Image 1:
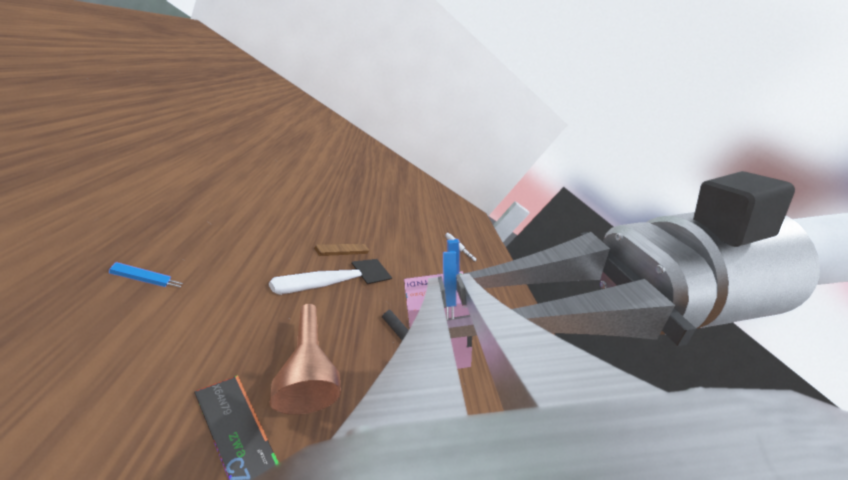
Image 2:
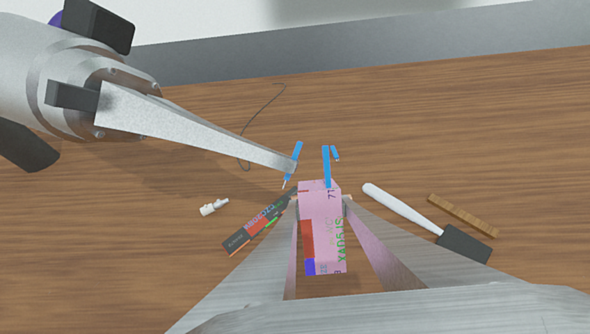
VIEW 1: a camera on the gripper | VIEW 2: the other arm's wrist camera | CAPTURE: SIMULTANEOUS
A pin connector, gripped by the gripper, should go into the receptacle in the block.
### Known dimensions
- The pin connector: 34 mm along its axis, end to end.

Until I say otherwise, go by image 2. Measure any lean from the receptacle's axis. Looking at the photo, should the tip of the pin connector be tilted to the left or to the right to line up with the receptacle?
To the right.
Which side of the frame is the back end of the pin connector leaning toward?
Right
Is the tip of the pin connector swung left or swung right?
It's swung left.
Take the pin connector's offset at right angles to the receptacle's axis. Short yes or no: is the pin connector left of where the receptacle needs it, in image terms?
Yes
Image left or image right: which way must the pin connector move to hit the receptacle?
Image right
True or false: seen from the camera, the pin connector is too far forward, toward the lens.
True
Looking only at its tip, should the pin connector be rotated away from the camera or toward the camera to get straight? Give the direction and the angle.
Toward the camera, 6°
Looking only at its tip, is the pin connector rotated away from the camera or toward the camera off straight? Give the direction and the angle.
Away from the camera, 6°
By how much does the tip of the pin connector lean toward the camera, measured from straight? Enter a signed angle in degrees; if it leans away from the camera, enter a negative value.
-6°
